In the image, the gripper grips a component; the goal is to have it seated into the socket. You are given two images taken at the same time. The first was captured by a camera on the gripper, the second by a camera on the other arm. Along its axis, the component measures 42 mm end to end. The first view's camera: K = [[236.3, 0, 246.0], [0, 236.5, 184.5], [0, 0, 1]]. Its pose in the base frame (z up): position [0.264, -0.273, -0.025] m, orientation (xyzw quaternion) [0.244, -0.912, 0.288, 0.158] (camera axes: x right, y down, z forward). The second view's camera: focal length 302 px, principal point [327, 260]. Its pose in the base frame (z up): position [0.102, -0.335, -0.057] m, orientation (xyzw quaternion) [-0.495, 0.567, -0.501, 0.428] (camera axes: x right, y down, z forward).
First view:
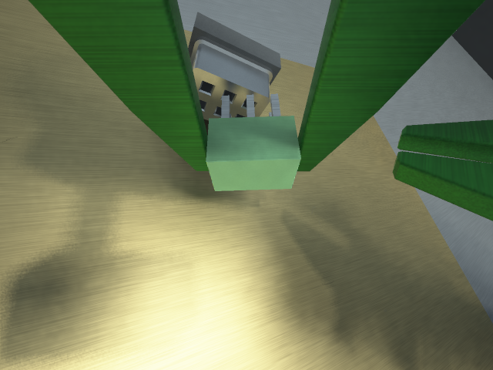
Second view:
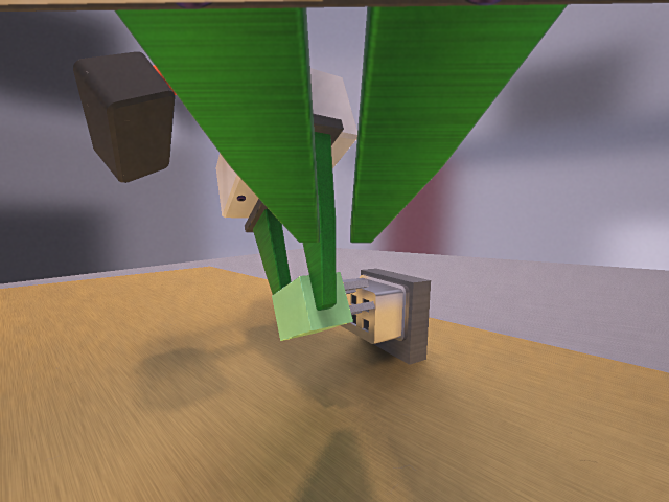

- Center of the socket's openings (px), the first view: [224, 105]
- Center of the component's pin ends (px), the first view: [250, 106]
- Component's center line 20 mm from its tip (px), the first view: [251, 136]
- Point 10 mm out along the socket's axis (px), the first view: [223, 118]
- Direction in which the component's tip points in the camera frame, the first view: [-0.03, -0.87, 0.48]
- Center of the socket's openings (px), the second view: [353, 309]
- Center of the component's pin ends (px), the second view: [356, 299]
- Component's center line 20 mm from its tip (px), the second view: [327, 304]
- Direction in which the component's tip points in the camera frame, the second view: [0.84, -0.07, 0.54]
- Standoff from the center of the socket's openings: 5.8 mm
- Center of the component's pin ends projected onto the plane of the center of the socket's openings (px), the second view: [364, 298]
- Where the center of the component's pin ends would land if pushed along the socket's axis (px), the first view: [250, 99]

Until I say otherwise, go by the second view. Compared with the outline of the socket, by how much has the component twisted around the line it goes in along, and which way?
Anticlockwise, 26°.

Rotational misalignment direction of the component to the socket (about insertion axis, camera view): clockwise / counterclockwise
counterclockwise

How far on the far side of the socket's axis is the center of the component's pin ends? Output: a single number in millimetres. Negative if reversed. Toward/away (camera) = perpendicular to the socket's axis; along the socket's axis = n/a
-13.5

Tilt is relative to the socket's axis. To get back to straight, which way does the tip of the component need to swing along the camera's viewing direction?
Toward the camera

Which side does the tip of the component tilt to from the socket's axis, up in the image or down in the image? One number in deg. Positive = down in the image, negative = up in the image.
-1
